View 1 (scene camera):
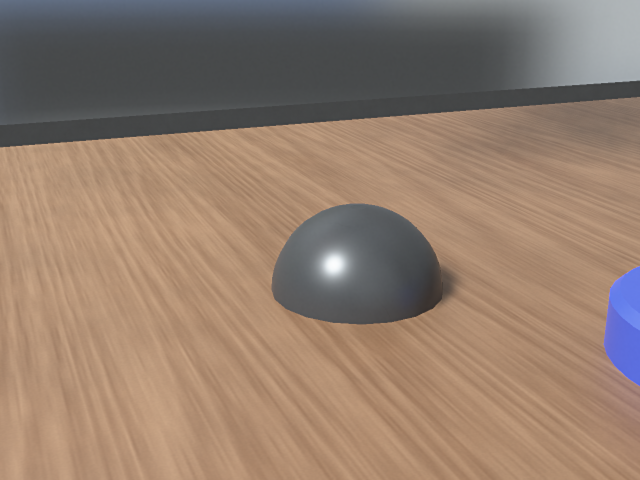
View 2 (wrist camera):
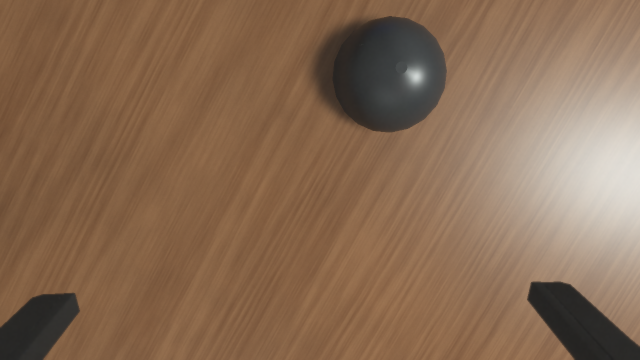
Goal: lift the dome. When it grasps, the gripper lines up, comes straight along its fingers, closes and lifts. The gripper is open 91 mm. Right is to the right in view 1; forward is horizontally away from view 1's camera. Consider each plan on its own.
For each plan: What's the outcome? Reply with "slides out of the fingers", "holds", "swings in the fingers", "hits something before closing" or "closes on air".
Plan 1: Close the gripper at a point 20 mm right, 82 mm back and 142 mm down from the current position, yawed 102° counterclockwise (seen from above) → slides out of the fingers
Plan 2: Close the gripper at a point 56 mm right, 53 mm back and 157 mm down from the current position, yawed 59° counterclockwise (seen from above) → closes on air
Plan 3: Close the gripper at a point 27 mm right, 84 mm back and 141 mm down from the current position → slides out of the fingers
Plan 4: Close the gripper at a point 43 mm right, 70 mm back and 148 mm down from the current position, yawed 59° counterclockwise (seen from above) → slides out of the fingers
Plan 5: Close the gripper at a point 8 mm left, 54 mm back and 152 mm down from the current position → closes on air
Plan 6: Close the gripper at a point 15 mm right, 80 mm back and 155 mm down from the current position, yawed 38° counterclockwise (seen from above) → holds
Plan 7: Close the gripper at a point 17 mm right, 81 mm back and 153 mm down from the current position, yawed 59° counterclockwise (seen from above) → holds
